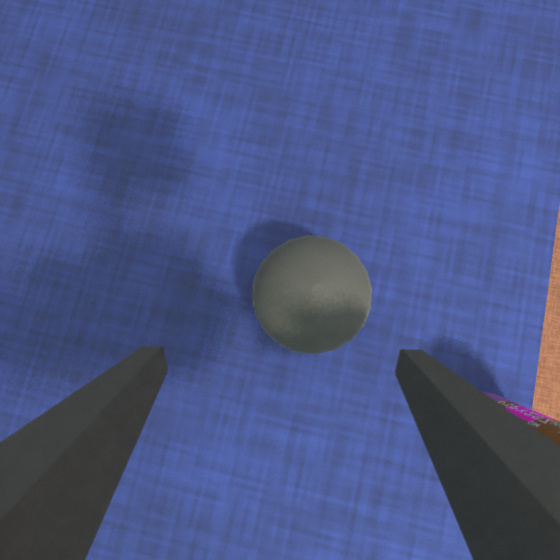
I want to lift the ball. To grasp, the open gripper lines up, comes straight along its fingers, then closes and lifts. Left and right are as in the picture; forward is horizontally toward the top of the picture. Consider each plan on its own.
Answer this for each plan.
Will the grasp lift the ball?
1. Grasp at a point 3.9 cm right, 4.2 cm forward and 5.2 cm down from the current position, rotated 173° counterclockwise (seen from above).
No
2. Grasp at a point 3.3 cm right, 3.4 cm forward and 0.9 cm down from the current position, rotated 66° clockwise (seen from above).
No
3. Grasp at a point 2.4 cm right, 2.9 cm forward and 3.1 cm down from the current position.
Yes
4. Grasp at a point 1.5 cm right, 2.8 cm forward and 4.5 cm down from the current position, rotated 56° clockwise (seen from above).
Yes
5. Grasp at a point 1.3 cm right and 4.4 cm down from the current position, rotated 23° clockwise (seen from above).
No
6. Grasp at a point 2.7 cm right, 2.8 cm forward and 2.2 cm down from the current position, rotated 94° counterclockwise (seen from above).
No
